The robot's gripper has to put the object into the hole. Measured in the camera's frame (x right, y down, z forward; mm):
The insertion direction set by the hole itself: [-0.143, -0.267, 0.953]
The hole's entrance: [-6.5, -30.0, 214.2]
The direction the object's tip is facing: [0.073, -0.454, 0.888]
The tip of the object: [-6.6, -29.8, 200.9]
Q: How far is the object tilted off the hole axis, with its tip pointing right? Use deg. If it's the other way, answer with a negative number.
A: 12
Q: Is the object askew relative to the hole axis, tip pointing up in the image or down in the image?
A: Up
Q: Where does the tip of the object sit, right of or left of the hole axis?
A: Left
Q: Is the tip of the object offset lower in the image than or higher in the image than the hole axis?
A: Higher
